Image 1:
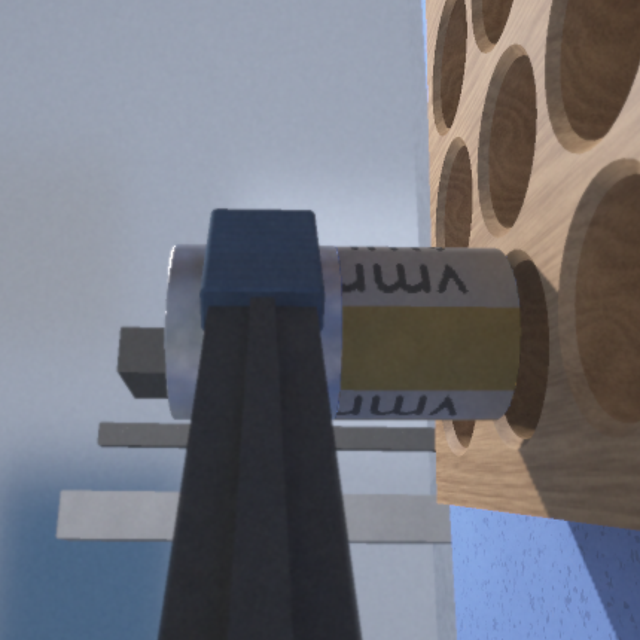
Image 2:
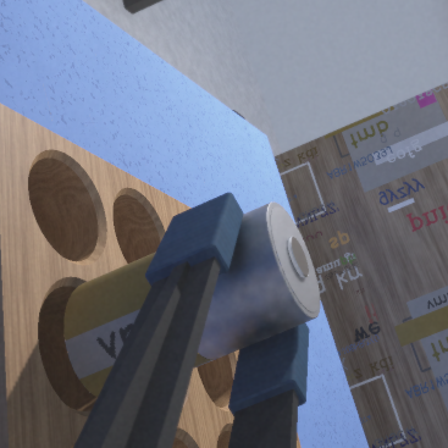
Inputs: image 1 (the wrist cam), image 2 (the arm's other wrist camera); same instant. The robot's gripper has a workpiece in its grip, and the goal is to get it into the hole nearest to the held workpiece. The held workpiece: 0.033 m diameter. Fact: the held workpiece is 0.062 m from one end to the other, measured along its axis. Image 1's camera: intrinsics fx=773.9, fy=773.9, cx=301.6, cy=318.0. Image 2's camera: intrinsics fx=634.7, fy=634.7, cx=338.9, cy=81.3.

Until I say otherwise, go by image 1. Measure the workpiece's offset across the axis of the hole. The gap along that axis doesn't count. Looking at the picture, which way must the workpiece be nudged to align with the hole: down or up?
Down
